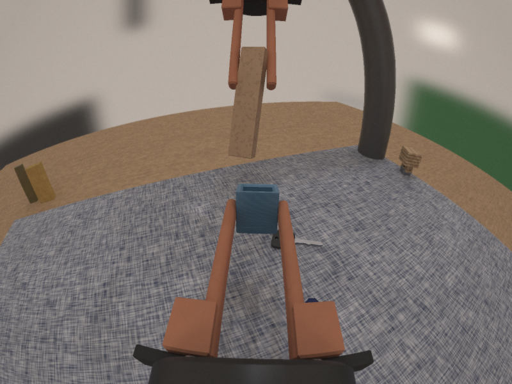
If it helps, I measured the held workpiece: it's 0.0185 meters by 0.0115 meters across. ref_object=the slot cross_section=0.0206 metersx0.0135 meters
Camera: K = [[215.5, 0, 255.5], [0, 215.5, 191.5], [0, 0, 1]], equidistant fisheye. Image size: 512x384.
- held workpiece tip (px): (241, 156)
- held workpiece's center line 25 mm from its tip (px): (245, 124)
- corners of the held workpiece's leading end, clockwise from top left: (228, 155), (233, 154), (254, 157), (250, 158)
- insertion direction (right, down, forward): [-0.02, 0.96, 0.29]
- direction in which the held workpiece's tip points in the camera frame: [-0.12, 0.95, 0.29]

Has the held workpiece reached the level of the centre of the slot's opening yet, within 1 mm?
no
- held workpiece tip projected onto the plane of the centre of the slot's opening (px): (241, 178)
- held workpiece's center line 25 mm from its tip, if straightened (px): (242, 124)
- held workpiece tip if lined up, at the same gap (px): (258, 162)

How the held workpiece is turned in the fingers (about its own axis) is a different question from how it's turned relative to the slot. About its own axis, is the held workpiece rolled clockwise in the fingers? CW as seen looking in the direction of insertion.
yes

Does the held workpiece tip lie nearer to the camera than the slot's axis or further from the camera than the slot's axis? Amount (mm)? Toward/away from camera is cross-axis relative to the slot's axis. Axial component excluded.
Unclear from this view: somewhere between 22.0 mm further and 32.0 mm further. A closer look or another angle would help.

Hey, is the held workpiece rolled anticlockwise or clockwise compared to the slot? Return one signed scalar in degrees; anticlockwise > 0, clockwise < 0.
-16

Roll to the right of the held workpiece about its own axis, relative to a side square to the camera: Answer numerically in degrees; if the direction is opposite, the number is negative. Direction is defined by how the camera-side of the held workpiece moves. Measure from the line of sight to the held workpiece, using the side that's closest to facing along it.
-19

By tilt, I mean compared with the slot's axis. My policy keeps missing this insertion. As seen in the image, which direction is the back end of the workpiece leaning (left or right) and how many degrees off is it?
Right, 6 degrees

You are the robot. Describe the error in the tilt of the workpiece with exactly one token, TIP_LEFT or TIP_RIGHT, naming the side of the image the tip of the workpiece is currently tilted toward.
TIP_LEFT
